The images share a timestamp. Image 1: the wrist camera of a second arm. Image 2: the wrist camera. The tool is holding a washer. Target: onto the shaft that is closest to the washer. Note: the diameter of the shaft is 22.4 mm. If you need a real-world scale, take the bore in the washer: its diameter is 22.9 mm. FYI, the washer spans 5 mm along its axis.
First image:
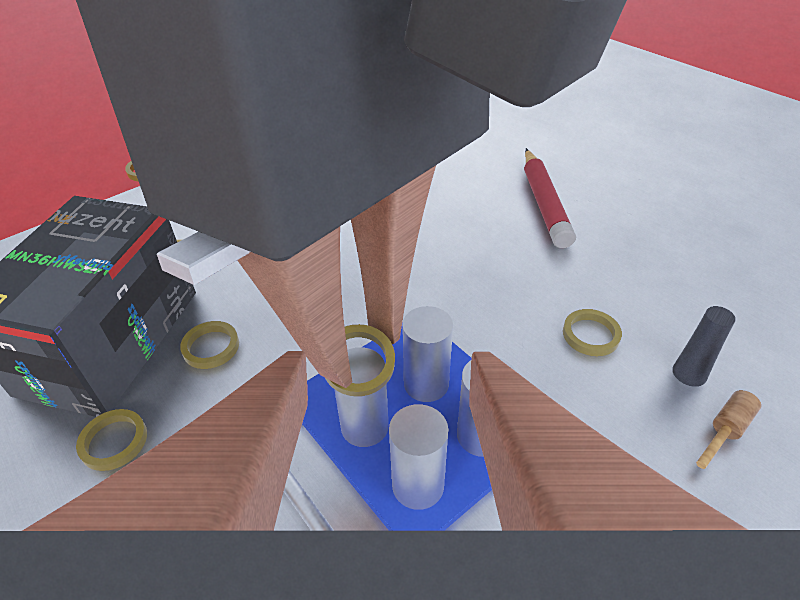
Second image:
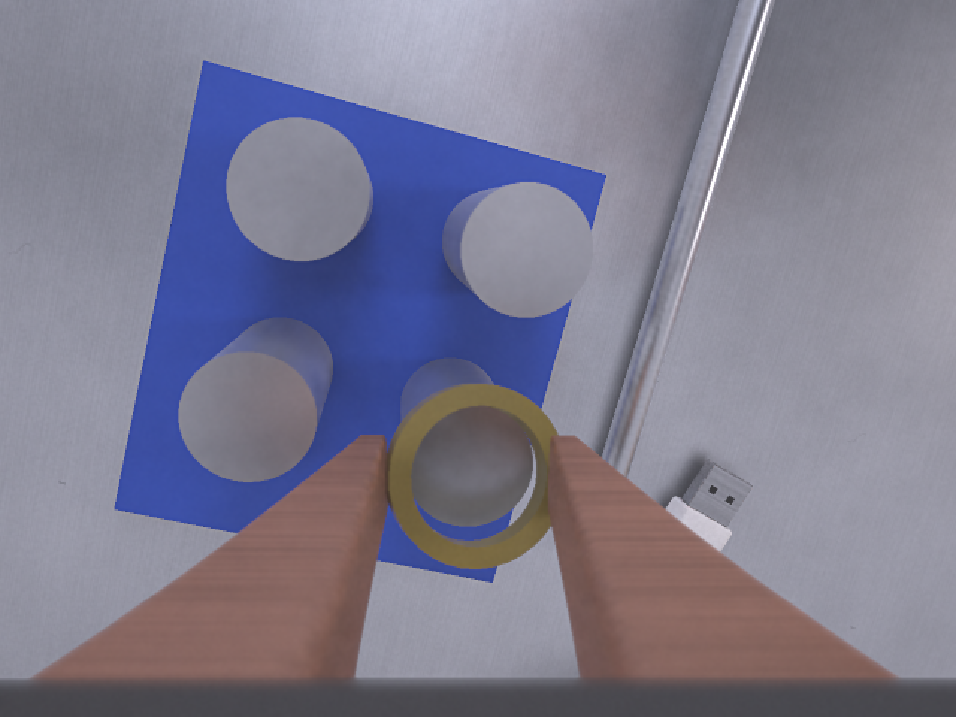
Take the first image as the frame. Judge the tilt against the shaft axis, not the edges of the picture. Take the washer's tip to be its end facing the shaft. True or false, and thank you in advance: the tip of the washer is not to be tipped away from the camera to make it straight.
True
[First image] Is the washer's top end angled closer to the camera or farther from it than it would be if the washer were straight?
It's angled closer to the camera.
